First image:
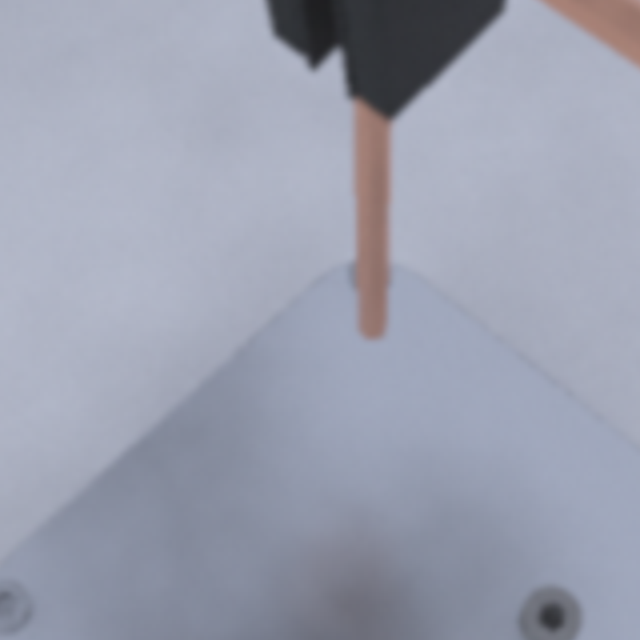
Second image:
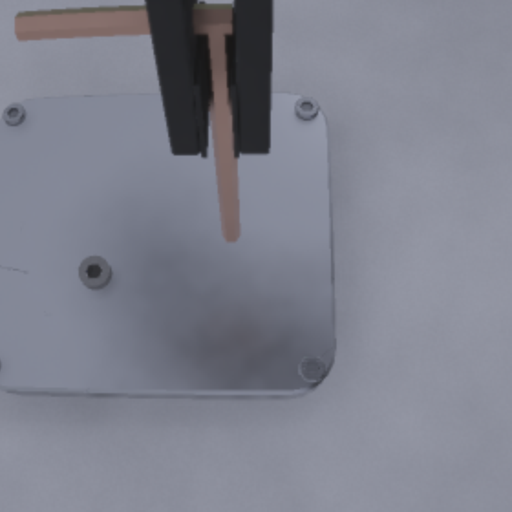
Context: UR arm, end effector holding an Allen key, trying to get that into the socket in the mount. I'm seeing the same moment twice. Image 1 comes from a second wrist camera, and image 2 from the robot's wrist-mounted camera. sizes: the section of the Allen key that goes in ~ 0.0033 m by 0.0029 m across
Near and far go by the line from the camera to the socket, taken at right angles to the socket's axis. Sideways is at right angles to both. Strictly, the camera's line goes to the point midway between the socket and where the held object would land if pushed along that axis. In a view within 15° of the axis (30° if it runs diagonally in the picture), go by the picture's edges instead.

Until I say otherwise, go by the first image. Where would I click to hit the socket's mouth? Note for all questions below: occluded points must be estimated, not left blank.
[552, 615]

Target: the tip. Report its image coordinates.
[372, 328]

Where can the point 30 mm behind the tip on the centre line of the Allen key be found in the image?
[373, 164]

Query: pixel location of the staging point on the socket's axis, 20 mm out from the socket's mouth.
[584, 560]

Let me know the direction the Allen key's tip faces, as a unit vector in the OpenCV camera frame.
[-0.05, 0.46, 0.89]

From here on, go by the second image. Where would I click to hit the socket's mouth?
[93, 270]

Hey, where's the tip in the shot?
[231, 235]

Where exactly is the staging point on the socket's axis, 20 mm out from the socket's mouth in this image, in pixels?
[72, 242]

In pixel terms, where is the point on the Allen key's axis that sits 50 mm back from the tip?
[220, 82]

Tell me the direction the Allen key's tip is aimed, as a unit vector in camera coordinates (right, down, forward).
[0.00, 0.30, 0.95]

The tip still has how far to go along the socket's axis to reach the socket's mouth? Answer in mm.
28.6 mm

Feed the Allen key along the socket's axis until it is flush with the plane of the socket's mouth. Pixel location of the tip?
[235, 277]

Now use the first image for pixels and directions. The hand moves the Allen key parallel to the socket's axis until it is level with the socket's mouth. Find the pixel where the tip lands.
[363, 439]

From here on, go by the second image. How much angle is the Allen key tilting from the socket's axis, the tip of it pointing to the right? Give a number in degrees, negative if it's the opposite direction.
-2

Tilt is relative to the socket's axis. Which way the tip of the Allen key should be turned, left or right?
It should be turned to the right.

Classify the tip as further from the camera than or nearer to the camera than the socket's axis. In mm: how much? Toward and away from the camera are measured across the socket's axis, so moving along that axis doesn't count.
nearer, 15.0 mm

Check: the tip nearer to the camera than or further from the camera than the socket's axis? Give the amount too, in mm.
nearer, 15.0 mm

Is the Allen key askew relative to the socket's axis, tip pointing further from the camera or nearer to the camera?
nearer

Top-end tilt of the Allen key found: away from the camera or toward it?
The top end is tilted 3° away from the camera.

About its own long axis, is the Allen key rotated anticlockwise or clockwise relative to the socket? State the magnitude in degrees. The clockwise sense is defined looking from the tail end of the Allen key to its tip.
Unclear from this view: somewhere between 23° clockwise and 8° anticlockwise. A closer look or another angle would help.
